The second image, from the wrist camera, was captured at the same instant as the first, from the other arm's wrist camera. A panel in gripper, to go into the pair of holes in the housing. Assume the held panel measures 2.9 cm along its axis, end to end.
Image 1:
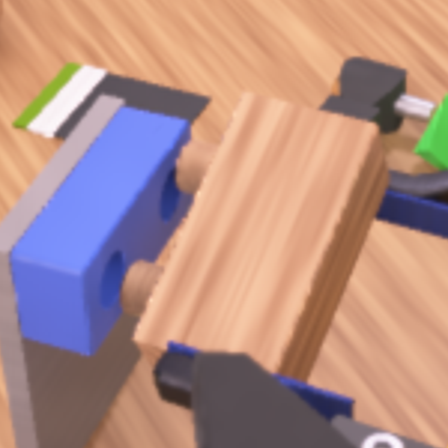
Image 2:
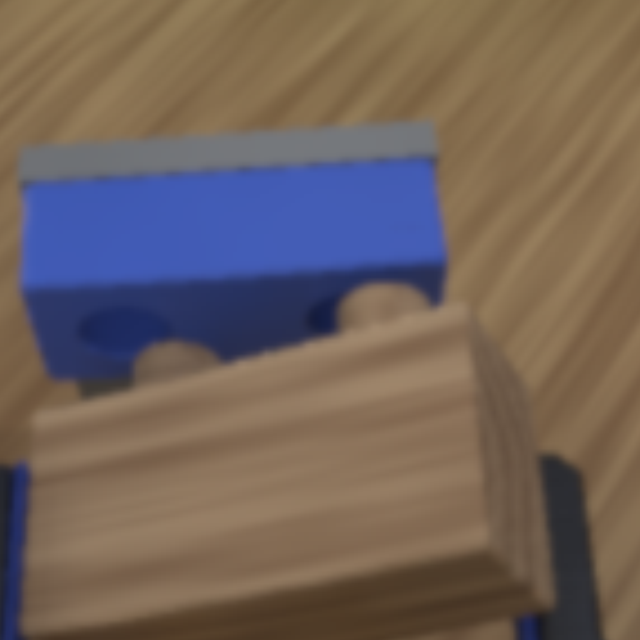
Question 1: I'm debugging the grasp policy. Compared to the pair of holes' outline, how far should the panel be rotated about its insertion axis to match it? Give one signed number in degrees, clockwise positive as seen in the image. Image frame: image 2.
25°

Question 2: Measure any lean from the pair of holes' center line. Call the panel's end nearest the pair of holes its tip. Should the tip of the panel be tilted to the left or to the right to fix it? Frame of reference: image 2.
The tip should be tilted to the left.

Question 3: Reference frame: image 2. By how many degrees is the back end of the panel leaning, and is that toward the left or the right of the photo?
3°, toward the left.

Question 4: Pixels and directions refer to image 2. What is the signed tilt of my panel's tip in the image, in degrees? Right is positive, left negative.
3°

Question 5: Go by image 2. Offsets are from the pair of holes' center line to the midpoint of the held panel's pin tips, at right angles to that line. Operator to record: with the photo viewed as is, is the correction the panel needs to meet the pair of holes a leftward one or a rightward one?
Leftward

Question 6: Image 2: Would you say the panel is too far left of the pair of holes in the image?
No

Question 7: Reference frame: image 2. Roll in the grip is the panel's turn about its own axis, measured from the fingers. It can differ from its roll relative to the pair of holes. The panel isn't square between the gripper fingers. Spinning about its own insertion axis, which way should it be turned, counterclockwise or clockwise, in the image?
clockwise
